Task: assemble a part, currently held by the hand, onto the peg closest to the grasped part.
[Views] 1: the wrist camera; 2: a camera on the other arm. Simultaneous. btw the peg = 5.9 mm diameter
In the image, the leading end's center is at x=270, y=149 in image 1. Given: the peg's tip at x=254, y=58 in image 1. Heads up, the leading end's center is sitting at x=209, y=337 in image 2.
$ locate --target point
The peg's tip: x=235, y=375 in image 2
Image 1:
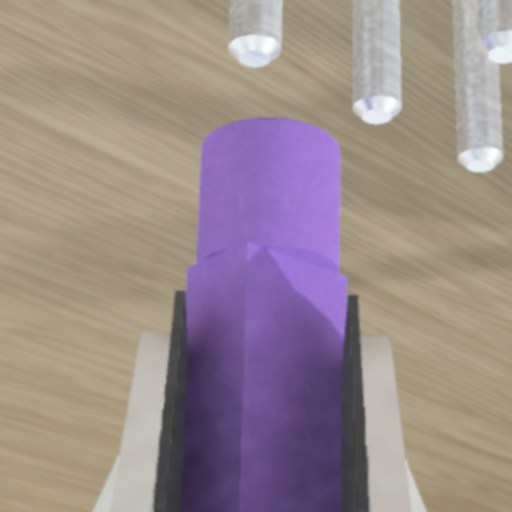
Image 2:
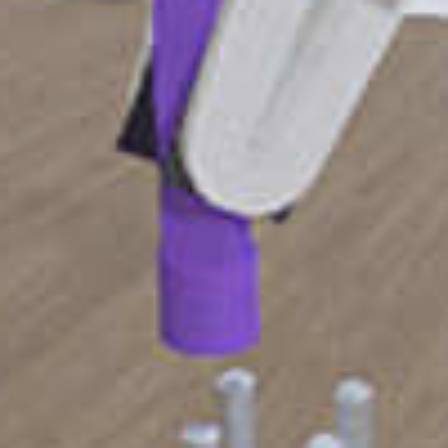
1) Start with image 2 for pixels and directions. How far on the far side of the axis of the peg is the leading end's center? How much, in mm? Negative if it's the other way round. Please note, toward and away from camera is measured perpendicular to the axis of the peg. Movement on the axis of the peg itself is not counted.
-4.0
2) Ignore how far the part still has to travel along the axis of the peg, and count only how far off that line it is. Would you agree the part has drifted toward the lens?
Yes
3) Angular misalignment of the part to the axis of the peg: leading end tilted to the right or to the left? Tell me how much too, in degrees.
0°
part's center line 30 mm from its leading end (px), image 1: x=264, y=404
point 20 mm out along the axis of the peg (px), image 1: x=249, y=222
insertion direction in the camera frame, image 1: [0.02, -0.94, 0.33]
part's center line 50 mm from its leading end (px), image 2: x=201, y=31
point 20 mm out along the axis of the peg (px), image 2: x=233, y=260
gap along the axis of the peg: 8.6 mm
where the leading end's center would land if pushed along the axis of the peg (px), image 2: x=211, y=386
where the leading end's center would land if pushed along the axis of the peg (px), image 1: x=272, y=82
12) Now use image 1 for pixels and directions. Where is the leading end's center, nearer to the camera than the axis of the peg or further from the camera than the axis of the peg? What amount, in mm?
further, 5.3 mm
